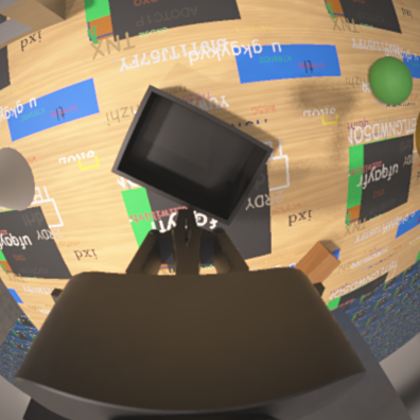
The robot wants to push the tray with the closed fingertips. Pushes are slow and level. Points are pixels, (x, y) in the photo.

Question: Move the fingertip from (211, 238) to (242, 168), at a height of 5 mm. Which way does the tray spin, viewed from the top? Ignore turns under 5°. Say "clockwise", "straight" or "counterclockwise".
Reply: counterclockwise
